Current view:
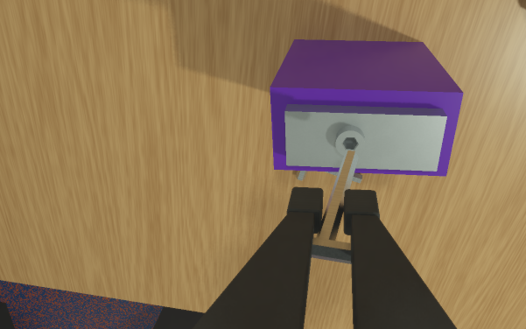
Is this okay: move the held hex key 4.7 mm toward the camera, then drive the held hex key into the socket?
Not yet. That move goes the wrong way. Swing the held hex key's rear end 9° right, pivoting on its tip. Shift the held hex key 4.7 mm away from the camera. Then push it straight in.
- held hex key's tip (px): (351, 155)
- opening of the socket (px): (350, 144)
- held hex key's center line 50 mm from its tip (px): (328, 229)
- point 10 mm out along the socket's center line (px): (350, 153)
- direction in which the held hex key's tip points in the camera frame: [0.23, -0.50, 0.83]
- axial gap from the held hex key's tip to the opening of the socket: 21.0 mm
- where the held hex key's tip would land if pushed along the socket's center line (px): (350, 135)
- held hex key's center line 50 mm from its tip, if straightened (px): (354, 229)
